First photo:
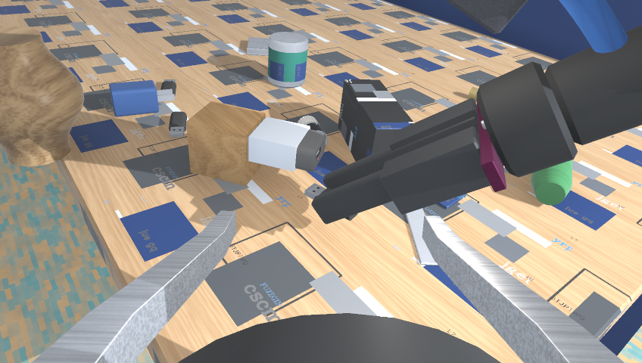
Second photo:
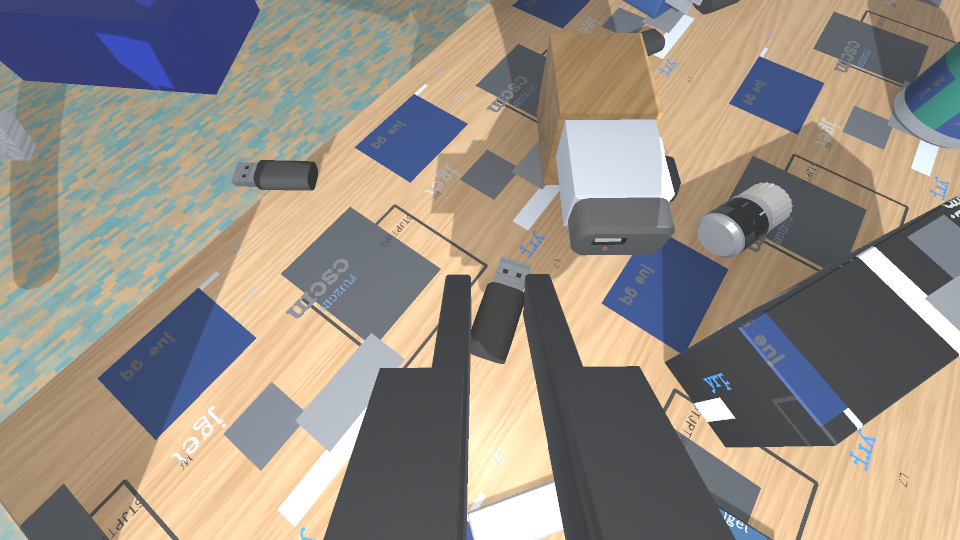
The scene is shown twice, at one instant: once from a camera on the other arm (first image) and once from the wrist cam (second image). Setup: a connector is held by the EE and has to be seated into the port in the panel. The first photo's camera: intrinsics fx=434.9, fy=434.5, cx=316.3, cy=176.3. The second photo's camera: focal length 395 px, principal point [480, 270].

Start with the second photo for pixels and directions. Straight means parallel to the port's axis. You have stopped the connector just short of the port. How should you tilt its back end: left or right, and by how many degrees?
Right, 19°
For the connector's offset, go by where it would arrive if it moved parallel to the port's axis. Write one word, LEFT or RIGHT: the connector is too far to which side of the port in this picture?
LEFT
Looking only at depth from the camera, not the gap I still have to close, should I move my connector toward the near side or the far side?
Toward the near side.
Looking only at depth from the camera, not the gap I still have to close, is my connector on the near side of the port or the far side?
It's on the far side.
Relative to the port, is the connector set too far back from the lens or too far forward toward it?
Too far back from the lens, 2.2 mm.
